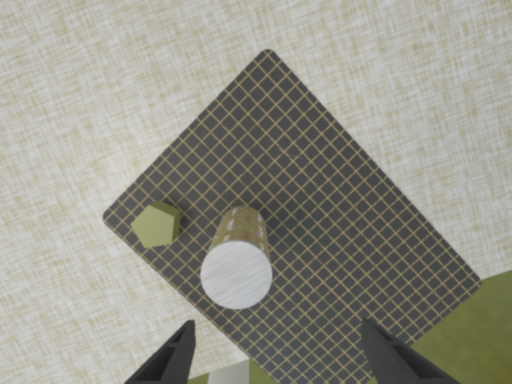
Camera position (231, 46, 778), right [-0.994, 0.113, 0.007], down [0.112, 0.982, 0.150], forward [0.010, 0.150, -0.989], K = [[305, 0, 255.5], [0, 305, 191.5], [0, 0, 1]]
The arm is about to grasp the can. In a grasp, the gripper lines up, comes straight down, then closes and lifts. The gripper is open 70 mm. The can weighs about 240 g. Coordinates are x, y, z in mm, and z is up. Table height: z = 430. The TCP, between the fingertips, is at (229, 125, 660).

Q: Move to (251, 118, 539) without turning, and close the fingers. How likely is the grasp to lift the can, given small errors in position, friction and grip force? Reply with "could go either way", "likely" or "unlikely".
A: could go either way

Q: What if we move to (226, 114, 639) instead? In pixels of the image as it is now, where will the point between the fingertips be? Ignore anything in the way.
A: (280, 285)

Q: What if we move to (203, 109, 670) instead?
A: (345, 305)

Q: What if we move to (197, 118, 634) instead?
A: (337, 281)

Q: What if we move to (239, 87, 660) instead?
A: (245, 248)

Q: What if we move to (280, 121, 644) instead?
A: (168, 316)

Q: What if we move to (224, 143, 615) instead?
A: (284, 313)
